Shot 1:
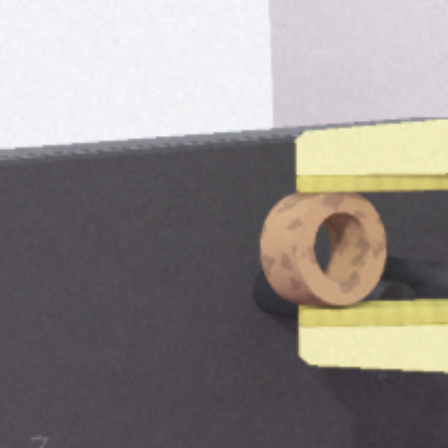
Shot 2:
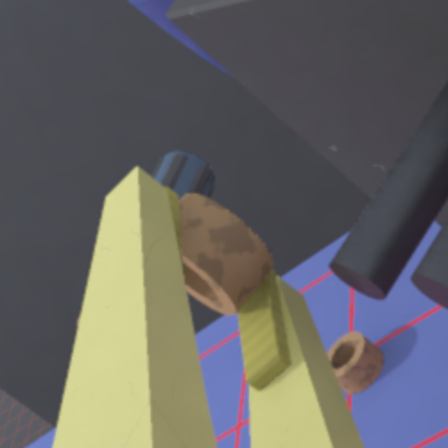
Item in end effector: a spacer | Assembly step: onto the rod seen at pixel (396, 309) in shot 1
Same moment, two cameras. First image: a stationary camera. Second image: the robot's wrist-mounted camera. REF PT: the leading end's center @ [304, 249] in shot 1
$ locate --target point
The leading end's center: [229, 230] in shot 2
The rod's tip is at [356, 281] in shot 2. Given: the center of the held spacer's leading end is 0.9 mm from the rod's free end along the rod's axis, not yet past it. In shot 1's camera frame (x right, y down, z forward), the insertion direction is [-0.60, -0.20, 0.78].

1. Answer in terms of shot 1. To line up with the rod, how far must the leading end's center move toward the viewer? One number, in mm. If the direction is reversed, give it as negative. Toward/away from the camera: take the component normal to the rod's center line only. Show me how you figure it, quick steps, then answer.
Shot 1: leading end at [304, 249], rod at [396, 309]
Shot 2: leading end at [229, 230], rod at [356, 281]
Let g be the gap along the axis, d the offset away from shot 1's camera, and s the offset downward in shot 1
s ≈ -6.7 mm
In shot 1 it looks -14.3 mm out along the axis: 0.65 g + 0.76 d + 0.02 s = -14.3
In shot 2 it looks 3.3 mm out along the axis: 0.97 g - 0.18 d + 0.17 s = 3.3
Solving: g = 1.0 mm, d = -19.5 mm
So: -19.5
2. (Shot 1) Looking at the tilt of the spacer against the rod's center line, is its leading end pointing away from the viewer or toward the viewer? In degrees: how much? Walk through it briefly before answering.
Leading end at [304, 249]
10 mm back along its center line: [347, 247]
If it were straight, that would be at [348, 254]
The difference has a component of 1.3 px toward the viewer
At about 5.7 px/mm, that's 1.3 / 5.7 = 0.2 mm
Its tail end leans asin(0.2 / 10) = 1° that way, so its leading end points away from the viewer
So: Away, 1°
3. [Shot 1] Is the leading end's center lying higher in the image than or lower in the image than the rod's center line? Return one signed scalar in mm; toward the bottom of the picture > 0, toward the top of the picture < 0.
-6.7
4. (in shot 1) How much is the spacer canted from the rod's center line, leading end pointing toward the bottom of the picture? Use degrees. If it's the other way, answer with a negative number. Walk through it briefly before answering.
Leading end at [304, 249]
10 mm back along its center line: [347, 247]
If it were straight, that would be at [348, 254]
The difference has a component of 7.4 px toward the top of the picture
At about 7.4 px/mm, that's 7.4 / 7.4 = 1.0 mm
Its tail end leans asin(1.0 / 10) = 6° that way, so its leading end points toward the bottom of the picture
So: +6
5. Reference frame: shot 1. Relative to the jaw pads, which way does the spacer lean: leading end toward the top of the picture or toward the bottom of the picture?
Down
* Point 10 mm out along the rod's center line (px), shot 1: [441, 317]
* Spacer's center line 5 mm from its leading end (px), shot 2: [206, 257]
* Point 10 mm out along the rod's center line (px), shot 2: [315, 346]
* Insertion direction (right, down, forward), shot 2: [0.56, -0.80, 0.21]
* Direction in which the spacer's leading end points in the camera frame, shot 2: [0.63, -0.74, 0.24]
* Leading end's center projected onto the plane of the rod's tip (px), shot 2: [232, 224]
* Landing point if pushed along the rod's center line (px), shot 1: [300, 248]
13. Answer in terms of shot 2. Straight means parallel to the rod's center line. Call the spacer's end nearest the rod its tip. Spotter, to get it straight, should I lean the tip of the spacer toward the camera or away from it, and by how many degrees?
Toward the camera, 3°
